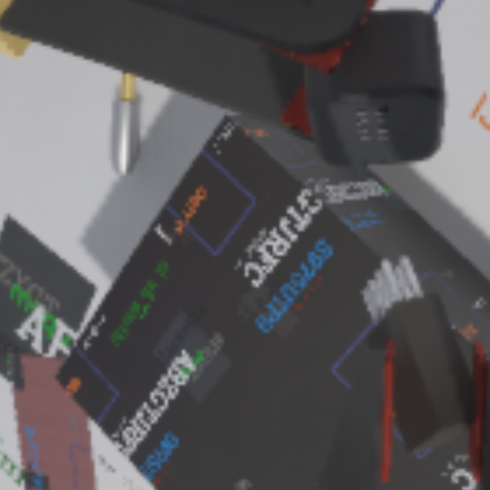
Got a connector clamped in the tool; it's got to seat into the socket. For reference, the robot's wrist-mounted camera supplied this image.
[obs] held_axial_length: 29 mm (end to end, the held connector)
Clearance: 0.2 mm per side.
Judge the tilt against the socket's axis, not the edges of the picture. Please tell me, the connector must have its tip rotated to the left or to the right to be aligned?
To the right.

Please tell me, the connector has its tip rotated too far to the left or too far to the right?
Too far to the left.

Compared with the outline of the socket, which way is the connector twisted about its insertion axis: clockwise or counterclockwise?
It's twisted clockwise.

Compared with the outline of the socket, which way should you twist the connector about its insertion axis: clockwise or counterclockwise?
Twist it counterclockwise.

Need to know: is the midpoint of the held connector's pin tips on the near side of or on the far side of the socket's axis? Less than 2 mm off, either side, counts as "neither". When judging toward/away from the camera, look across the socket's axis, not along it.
Far side

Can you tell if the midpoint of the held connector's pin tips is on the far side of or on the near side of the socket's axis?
Far side

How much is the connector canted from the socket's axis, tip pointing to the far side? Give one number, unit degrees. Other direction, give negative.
6

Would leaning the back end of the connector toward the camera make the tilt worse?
Yes

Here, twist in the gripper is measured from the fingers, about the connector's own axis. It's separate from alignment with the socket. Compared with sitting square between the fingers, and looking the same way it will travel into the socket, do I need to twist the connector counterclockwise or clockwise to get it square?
counterclockwise

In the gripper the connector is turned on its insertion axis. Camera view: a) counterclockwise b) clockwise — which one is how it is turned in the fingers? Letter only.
b

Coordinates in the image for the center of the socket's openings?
x=372, y=124

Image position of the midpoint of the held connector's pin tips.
x=384, y=274

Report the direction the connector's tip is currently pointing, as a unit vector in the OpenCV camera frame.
[-0.31, -0.90, 0.30]

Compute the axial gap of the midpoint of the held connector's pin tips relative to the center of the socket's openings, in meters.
0.025 m

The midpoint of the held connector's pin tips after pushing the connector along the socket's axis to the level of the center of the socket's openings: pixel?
x=375, y=139
